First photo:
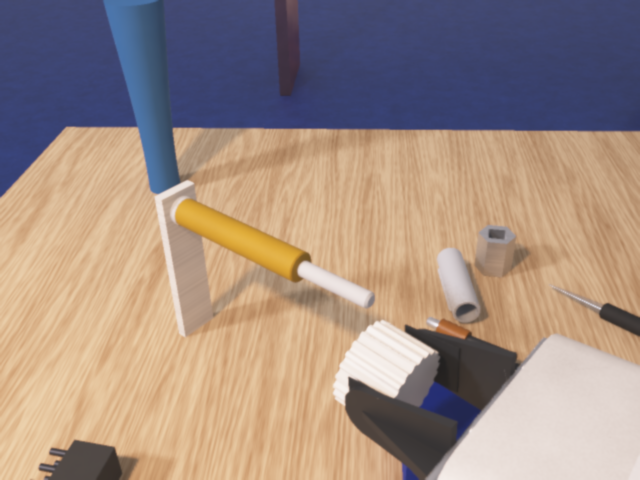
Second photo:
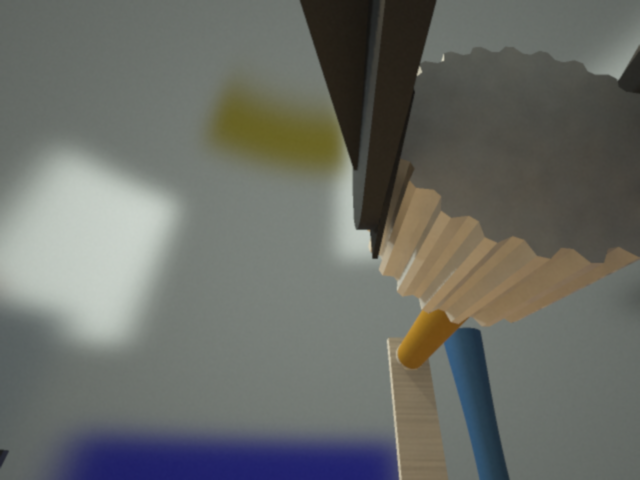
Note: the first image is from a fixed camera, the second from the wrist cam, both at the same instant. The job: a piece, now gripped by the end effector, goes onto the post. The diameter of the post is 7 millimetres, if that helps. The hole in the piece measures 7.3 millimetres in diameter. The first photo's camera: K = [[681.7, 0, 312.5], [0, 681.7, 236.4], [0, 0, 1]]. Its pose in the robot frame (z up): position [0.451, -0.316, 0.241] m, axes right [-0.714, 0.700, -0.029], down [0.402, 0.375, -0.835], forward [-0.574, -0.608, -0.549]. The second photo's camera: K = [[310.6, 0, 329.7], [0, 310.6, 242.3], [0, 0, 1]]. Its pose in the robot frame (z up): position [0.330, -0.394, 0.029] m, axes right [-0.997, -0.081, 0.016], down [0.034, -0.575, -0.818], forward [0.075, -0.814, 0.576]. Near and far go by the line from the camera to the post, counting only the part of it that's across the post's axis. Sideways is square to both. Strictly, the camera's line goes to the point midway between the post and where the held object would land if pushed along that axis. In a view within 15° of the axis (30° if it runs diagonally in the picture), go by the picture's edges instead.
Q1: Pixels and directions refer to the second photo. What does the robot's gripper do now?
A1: Tilt the piece's rear end 4 deg to the left and 5 deg away from the viewer, pivoting on its leading end. Shift the piece 7.5 mm to the right and 20.7 mm away from the viewer. Then slide it straight on.
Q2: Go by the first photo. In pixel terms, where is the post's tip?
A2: [371, 301]
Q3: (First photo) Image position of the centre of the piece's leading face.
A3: [362, 360]
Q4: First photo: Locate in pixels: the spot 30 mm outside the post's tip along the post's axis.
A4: [438, 333]
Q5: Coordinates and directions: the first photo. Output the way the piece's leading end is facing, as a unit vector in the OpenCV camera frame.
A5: [-0.76, -0.42, 0.50]
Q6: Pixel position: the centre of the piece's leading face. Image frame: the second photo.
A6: [460, 230]
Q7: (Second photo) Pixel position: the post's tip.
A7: [517, 220]
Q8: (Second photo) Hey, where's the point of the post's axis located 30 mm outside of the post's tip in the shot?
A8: [619, 91]
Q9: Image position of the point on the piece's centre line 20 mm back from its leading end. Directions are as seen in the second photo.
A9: [520, 146]
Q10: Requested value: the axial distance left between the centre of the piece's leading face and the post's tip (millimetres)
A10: 10.0 mm
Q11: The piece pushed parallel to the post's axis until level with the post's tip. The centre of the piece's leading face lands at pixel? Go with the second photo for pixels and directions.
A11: [443, 260]
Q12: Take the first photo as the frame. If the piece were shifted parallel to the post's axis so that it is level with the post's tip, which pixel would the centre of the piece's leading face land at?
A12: [341, 349]
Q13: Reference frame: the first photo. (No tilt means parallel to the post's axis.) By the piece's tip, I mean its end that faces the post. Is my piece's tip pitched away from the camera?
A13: No.
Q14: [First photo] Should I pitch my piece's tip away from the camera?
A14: Yes.
